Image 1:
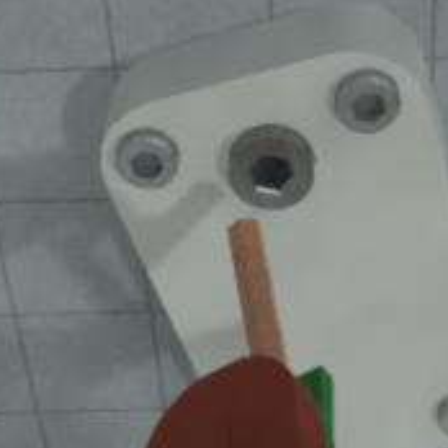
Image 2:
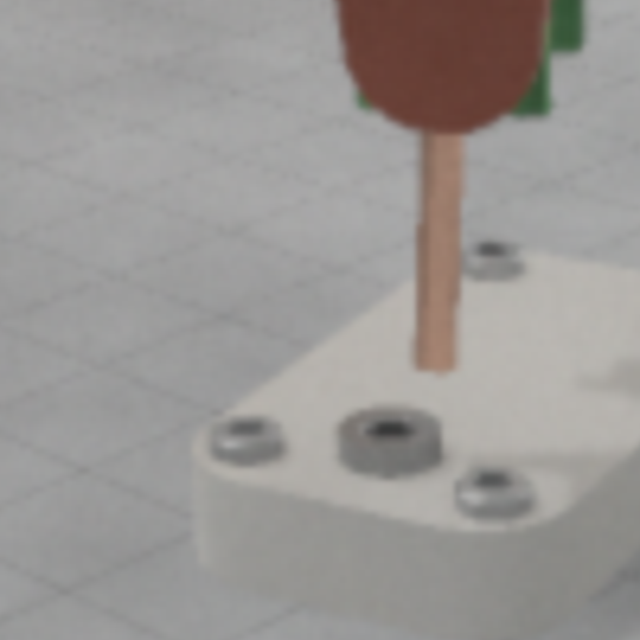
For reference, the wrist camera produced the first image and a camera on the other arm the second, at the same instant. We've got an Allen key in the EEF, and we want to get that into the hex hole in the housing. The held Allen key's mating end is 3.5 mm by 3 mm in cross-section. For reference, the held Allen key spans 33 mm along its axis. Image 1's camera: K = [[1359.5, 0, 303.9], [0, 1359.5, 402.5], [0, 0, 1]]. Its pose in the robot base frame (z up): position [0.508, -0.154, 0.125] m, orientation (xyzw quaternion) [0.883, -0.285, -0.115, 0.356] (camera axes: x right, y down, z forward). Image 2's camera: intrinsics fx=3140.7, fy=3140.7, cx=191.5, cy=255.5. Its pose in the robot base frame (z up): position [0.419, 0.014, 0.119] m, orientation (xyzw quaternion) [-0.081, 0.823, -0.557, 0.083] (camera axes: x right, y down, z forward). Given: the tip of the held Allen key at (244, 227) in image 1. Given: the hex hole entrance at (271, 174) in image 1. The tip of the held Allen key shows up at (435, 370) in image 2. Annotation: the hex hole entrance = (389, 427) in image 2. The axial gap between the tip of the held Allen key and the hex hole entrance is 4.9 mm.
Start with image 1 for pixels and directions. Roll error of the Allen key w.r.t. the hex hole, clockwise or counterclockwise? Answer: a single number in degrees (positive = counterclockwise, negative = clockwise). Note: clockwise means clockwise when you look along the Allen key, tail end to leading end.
1
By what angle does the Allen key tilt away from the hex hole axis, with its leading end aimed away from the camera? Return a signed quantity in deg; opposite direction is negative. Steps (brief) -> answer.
Leading end at (244, 227)
10 mm back along its center line: (259, 309)
If it were straight, that would be at (240, 292)
The difference has a component of 18.8 px away from the camera
At about 8.32 px/mm, that's 18.8 / 8.32 = 2.3 mm
Its tail end leans asin(2.3 / 10) = 13° that way, so its leading end points towards the camera
Answer: -13
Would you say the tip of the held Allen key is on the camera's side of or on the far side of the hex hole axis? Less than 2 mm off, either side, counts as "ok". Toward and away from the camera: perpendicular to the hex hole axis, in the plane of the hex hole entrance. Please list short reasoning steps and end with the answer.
Image 1: leading end at (244, 227), hex hole at (271, 174)
Image 2: leading end at (435, 370), hex hole at (389, 427)
Let g be the gap along the axis, d the offset away from image 1's camera, and s the offset to the right in image 1
s ≈ -2.5 mm
In image 1 it looks 5.1 mm out along the axis: 0.56 g + 0.83 d + 0.01 s = 5.1
In image 2 it looks 4.5 mm out along the axis: 0.91 g + 0.27 d + 0.32 s = 4.5
Solving: g = 5.0 mm, d = 2.8 mm
Answer: far side
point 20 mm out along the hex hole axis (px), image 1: (267, 305)
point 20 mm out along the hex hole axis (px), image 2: (383, 196)
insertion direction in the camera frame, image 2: [0.05, 0.93, 0.37]
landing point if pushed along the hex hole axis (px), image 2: (436, 426)
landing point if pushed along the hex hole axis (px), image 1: (245, 197)
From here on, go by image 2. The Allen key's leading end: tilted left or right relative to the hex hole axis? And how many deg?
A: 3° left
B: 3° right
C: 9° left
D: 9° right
A
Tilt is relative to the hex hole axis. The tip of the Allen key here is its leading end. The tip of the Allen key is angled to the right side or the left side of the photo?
It is angled to the left side.
